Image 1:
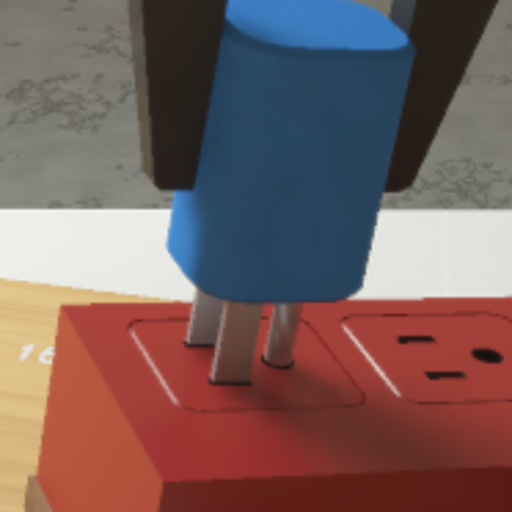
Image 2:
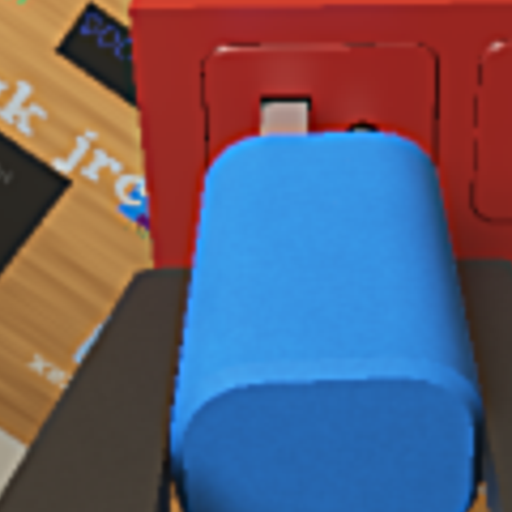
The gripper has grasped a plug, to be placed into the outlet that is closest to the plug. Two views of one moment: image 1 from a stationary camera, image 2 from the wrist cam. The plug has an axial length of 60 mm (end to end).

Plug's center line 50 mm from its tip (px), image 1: (299, 83)
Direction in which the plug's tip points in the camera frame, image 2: [-0.07, -0.42, 0.91]
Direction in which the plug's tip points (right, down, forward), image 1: [-0.14, 0.87, 0.47]
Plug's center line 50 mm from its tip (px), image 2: (327, 393)
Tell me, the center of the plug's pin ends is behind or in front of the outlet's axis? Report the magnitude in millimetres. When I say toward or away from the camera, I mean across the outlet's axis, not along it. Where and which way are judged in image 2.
Behind, 0.3 mm
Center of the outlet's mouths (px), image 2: (322, 140)
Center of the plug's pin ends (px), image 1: (245, 361)
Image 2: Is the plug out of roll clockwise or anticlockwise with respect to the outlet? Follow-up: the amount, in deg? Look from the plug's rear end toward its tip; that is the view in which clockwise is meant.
0°
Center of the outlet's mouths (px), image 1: (245, 362)
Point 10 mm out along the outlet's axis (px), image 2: (323, 178)
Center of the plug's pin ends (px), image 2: (321, 142)
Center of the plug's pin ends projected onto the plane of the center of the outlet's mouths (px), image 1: (244, 363)
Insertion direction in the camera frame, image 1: [-0.13, 0.87, 0.47]
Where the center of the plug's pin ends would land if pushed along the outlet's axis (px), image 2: (321, 142)
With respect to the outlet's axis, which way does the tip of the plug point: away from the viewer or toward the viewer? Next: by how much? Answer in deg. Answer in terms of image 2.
0°
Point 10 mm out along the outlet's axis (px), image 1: (255, 309)
